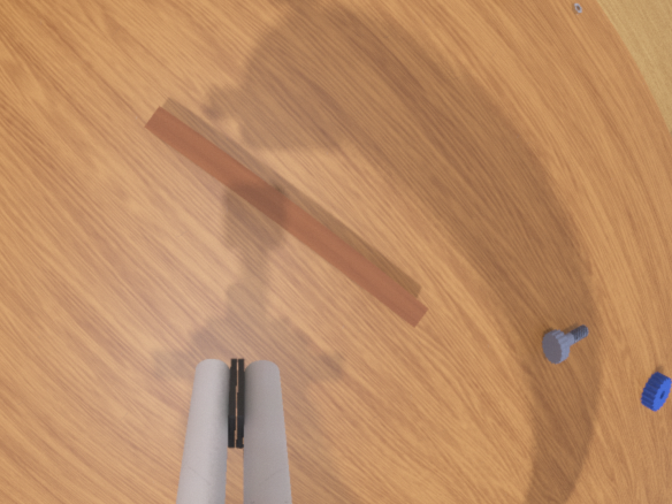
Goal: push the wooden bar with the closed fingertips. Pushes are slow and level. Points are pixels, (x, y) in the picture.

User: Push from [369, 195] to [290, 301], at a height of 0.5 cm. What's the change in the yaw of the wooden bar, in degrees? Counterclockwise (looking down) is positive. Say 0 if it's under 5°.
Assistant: -32

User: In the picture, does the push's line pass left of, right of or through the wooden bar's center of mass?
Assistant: Right of it

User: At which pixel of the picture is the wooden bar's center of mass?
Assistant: [293, 220]
